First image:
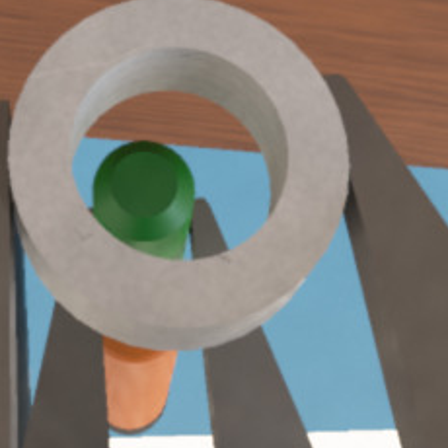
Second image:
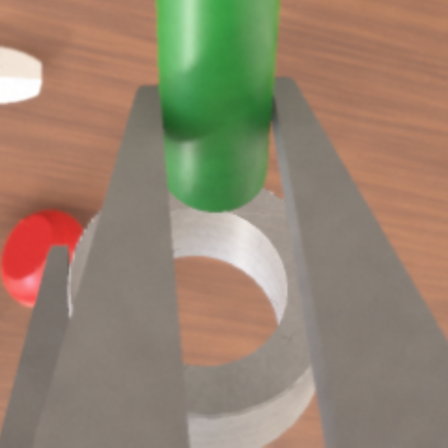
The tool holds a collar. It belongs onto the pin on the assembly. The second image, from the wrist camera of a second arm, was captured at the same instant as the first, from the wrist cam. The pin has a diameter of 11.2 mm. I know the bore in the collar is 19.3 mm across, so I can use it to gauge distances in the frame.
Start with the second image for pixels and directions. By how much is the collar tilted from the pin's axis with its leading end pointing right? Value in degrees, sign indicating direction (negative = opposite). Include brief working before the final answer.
Leading end at (201, 281)
10 mm back along its center line: (197, 326)
If it were straight, that would be at (200, 325)
The difference has a component of 2.9 px left
At about 8.49 px/mm, that's 2.9 / 8.49 = 0.3 mm
Its tail end leans asin(0.3 / 10) = 2° that way, so its leading end points right
Final answer: 2
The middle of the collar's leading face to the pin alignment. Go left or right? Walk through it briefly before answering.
Leading end at (201, 281), pin at (213, 177)
Gap along the axis ≈ 13.3 mm
Pushed straight on, it lands at (201, 216)
Its miss has a component of 11.4 px left
Scale that way ≈ 9.48 px/mm
Offset = 11.4 / 9.48 = 1.2 mm
Final answer: right
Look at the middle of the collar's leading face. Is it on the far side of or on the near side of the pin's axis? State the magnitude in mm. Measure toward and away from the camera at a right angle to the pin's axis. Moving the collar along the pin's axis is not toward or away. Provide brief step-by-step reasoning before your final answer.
The second image: leading end at (201, 281), pin at (213, 177)
The first image: leading end at (170, 185), pin at (144, 184)
Let g be the gap along the axis, d the offset away from the second image's camera, and s the offset to the right in the second image
s ≈ -1.2 mm
In the second image it looks 11.4 mm out along the axis: 0.56 g - 0.83 d - 0.01 s = 11.4
In the first image it looks 0.1 mm out along the axis: 0.31 g + 0.91 d - 0.26 s = 0.1
Solving: g = 13.3 mm, d = -4.8 mm
Final answer: 4.8 mm to the near side
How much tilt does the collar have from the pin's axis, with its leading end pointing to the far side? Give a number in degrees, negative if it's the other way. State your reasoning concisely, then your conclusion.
Leading end at (201, 281)
10 mm back along its center line: (197, 326)
If it were straight, that would be at (200, 325)
The difference has a component of 1.3 px to the near side
At about 8.12 px/mm, that's 1.3 / 8.12 = 0.2 mm
Its tail end leans asin(0.2 / 10) = 1° that way, so its leading end points to the far side
Final answer: 1
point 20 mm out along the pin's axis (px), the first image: (149, 115)
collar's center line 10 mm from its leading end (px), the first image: (179, 150)
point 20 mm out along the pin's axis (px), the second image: (211, 274)
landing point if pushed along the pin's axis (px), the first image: (164, 225)
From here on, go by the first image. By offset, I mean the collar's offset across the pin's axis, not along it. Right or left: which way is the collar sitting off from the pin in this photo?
right
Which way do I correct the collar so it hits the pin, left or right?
left
